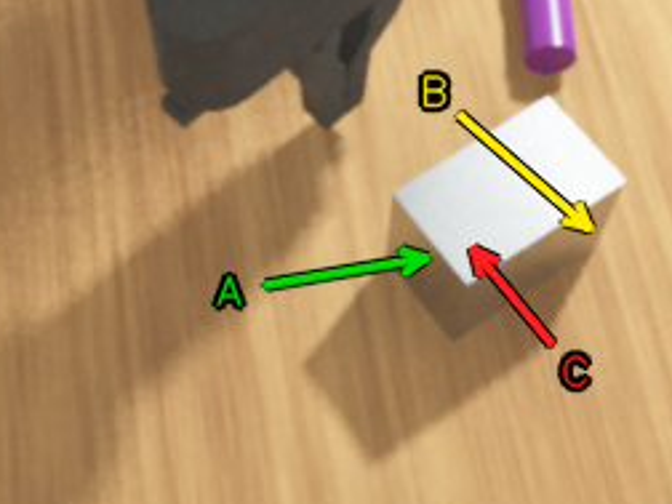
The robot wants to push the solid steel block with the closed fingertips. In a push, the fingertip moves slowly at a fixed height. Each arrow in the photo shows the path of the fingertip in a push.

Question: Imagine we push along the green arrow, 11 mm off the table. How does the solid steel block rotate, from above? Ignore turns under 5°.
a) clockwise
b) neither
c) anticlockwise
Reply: b
